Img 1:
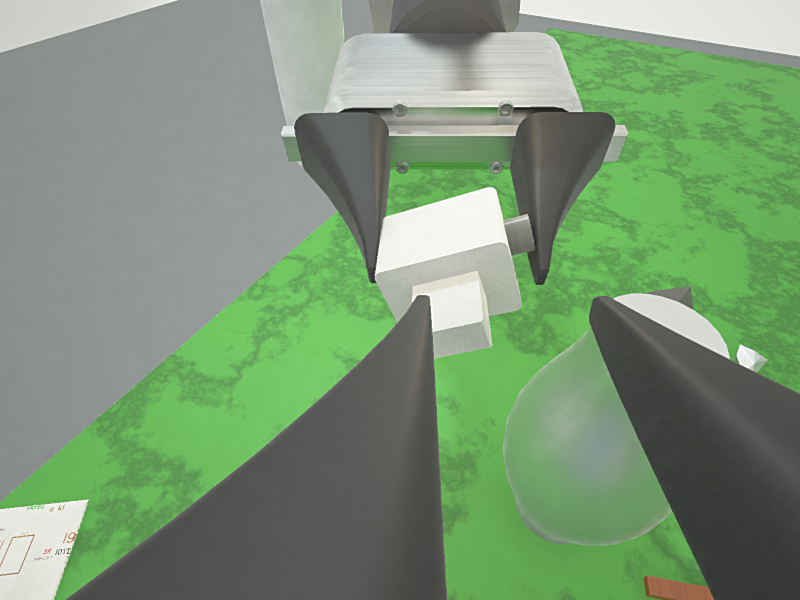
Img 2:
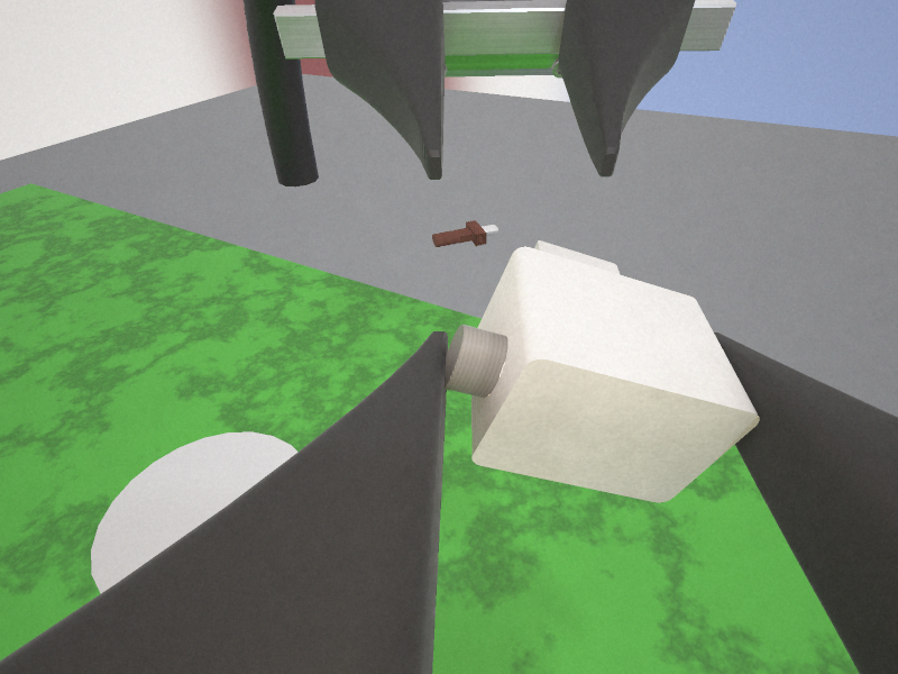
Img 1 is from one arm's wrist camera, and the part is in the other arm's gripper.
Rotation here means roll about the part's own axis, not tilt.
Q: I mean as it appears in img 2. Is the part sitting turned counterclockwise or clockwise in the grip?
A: clockwise
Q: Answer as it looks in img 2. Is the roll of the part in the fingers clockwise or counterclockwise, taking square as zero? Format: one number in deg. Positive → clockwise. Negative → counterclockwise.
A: 19
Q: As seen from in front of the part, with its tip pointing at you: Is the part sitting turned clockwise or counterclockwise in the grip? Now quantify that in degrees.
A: counterclockwise, 19°
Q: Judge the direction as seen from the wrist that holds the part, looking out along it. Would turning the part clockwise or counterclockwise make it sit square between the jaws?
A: counterclockwise
